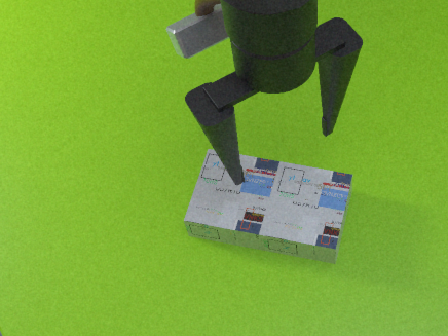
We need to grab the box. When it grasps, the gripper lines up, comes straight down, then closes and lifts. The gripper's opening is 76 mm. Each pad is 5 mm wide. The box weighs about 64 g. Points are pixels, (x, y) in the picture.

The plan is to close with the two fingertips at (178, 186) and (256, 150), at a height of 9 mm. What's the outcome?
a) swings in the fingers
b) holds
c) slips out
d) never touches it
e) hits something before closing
c
